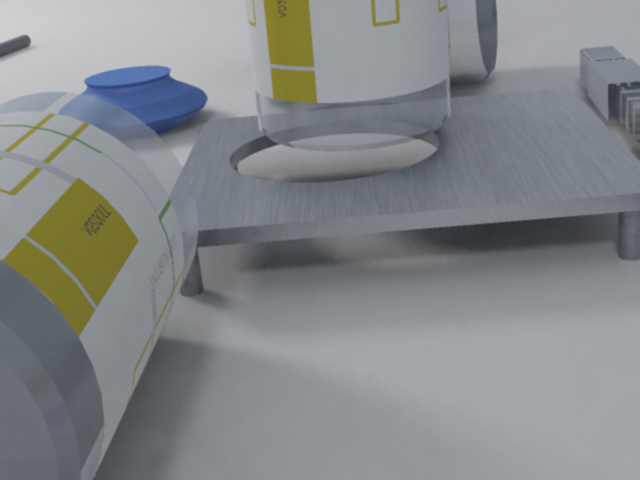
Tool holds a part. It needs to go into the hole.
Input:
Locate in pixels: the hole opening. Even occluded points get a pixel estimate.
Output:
(334,148)
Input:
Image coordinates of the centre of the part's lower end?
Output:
(354,124)
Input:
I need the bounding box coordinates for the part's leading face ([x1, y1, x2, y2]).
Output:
[267, 102, 442, 151]
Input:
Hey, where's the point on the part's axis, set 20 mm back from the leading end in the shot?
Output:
(349,47)
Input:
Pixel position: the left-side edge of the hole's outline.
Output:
(229,158)
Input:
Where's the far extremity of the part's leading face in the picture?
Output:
(351,103)
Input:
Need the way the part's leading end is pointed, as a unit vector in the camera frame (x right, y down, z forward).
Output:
[0.08, 0.93, 0.37]
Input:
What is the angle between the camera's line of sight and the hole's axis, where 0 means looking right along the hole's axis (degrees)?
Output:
73.9°
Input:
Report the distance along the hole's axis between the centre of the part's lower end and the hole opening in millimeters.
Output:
2.5 mm
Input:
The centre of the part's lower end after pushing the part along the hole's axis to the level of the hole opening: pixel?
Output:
(355,134)
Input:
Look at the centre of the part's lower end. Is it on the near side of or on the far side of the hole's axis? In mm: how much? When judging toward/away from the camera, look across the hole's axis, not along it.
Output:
far side, 11.3 mm
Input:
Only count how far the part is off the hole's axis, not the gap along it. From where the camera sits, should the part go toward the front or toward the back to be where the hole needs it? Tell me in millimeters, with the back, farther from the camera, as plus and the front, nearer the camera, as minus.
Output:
-11.3 mm
